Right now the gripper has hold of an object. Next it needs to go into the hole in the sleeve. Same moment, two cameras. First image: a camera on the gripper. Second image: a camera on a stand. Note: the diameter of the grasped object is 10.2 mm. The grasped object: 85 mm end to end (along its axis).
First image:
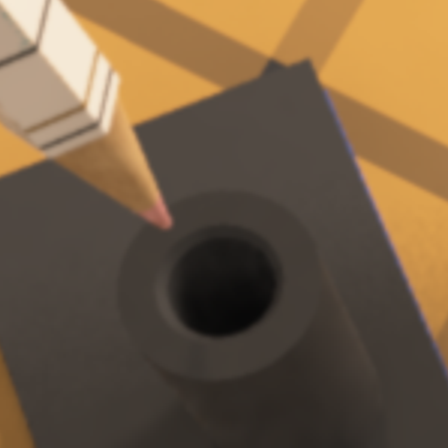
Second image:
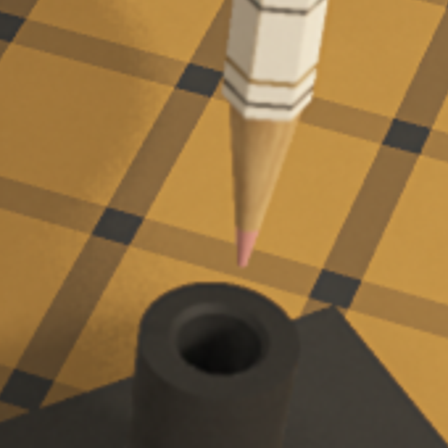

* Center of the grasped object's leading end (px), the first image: (165, 224)
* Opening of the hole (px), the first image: (219, 283)
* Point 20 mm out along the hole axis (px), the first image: (166, 199)
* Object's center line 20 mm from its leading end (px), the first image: (82, 126)
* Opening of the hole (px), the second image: (219, 339)
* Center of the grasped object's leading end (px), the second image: (241, 264)
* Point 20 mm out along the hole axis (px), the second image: (237, 219)
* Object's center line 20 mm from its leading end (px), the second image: (261, 126)
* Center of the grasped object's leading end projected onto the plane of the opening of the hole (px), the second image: (232, 322)
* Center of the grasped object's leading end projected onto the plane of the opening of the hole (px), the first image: (191, 264)
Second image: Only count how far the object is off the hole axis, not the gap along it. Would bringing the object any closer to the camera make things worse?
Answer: No
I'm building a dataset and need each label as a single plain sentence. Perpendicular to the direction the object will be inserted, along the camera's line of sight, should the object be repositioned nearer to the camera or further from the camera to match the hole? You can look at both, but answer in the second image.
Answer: It should be repositioned nearer to the camera.
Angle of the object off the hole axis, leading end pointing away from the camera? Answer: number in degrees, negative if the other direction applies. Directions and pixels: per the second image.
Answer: -5
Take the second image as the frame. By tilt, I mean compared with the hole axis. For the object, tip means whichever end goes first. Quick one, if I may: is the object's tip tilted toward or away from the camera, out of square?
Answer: Toward
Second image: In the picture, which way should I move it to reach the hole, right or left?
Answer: left
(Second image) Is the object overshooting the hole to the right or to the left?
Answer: right
